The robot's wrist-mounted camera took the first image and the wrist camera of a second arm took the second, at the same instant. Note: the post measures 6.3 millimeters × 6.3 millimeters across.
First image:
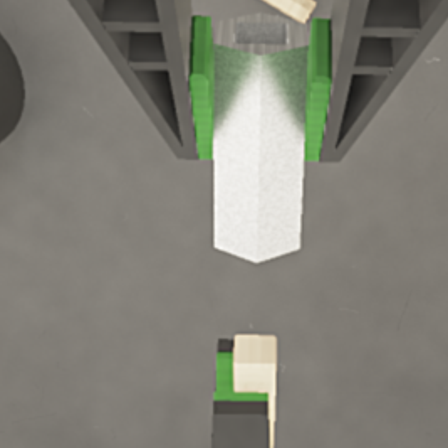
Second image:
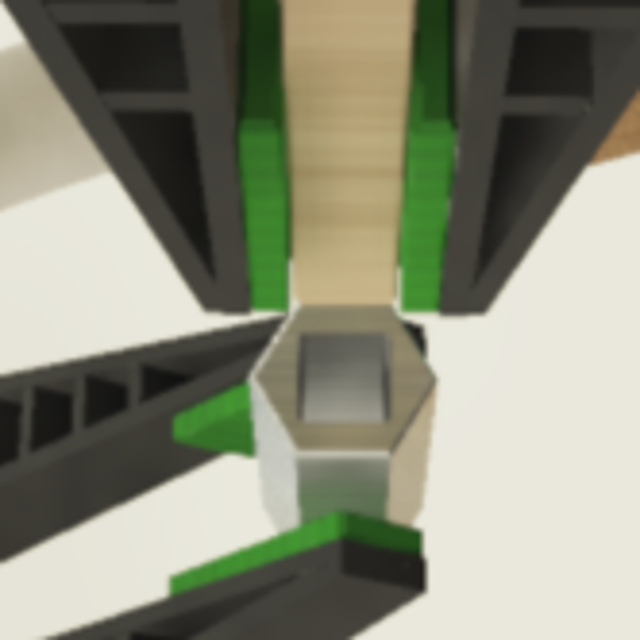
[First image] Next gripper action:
It's lined up and straight, so slide it straight on.
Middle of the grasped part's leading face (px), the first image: [257, 235]
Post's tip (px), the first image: [255, 349]
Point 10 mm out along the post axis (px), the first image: [256, 297]
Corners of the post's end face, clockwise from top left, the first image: [235, 335], [275, 335], [275, 364], [233, 363]
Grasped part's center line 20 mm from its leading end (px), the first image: [259, 110]
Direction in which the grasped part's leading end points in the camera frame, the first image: [-0.02, 0.86, 0.51]
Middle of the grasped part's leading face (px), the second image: [344, 377]
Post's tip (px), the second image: [345, 257]
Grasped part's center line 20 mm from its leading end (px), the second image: [343, 465]
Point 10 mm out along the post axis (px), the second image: [344, 317]
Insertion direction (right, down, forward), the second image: [0.01, -0.38, -0.92]
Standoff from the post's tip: 21.2 mm
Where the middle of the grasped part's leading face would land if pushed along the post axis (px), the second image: [345, 257]
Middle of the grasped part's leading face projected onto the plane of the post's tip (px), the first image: [255, 349]
